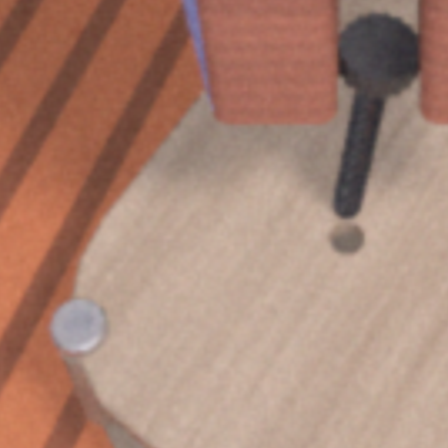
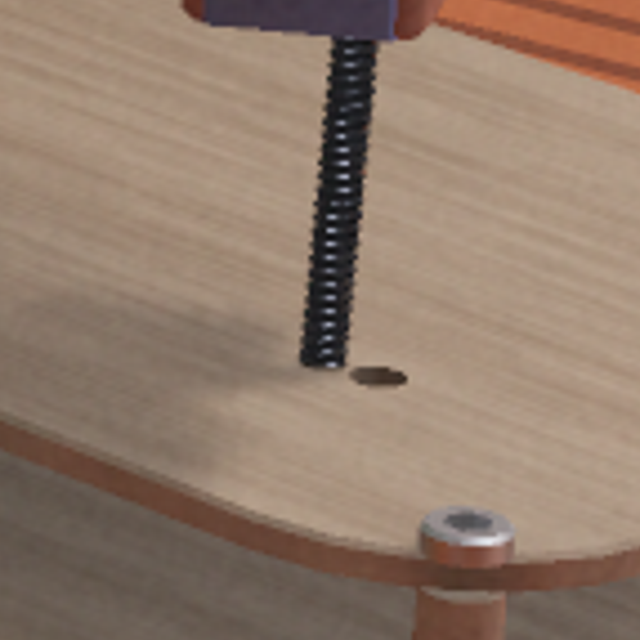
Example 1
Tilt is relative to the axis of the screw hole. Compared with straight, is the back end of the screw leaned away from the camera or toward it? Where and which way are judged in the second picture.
Away from the camera
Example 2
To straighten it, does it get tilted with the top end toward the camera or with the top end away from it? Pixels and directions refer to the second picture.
Top toward
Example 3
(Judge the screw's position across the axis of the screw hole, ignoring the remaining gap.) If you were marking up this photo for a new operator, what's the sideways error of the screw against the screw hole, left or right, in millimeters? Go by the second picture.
Left, 3 mm
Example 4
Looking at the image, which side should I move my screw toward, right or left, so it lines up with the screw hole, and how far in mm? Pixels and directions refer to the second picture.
Right, 3 mm
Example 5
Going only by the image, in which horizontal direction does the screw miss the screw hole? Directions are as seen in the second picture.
Leftward
